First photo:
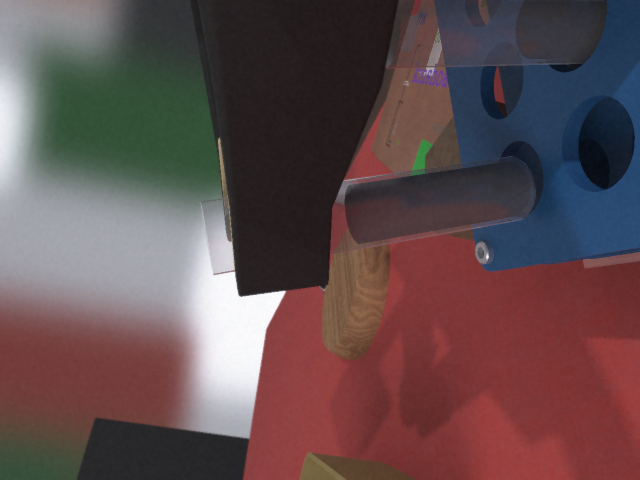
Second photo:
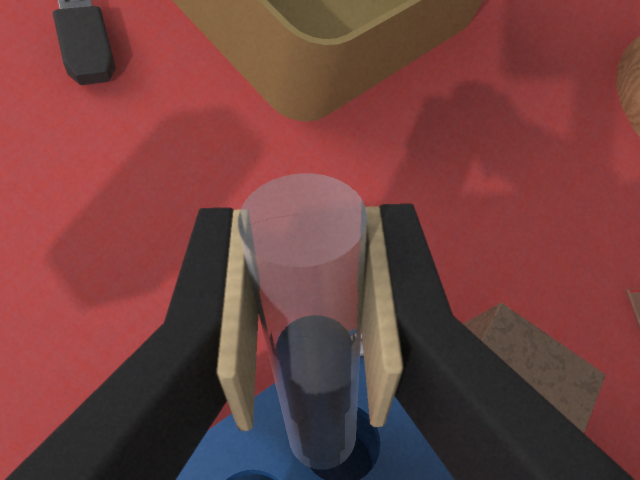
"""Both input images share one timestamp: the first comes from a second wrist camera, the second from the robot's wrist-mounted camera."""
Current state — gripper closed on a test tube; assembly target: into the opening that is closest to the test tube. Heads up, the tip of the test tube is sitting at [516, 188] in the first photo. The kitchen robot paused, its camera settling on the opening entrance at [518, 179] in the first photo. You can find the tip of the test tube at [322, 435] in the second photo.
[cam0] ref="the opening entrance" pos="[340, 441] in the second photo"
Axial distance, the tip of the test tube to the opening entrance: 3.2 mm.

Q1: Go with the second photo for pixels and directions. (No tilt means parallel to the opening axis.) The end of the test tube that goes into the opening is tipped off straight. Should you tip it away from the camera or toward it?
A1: away
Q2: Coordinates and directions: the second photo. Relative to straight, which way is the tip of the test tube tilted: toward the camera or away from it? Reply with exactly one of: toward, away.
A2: toward
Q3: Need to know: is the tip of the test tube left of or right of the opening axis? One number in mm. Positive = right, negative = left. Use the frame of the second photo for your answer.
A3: -4.3
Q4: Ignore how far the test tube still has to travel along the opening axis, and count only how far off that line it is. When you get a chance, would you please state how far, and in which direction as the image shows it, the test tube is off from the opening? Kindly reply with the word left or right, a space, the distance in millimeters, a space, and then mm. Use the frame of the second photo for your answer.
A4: left 4.3 mm
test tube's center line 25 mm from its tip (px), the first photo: [419, 204]
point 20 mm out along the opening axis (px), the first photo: [442, 185]
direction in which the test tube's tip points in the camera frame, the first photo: [0.96, -0.17, 0.23]
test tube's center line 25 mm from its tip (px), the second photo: [318, 388]
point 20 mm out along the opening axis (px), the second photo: [344, 411]
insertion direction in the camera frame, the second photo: [0.00, 0.61, 0.79]
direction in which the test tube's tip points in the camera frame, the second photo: [0.04, 0.65, 0.76]
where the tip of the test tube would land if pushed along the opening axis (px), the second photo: [322, 440]
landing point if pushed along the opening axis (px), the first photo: [528, 187]
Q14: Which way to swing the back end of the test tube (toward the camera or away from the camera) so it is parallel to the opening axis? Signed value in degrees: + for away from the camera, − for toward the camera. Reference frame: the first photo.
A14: 0.8
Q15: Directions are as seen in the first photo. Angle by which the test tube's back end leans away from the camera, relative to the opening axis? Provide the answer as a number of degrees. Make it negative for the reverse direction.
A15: -0.8
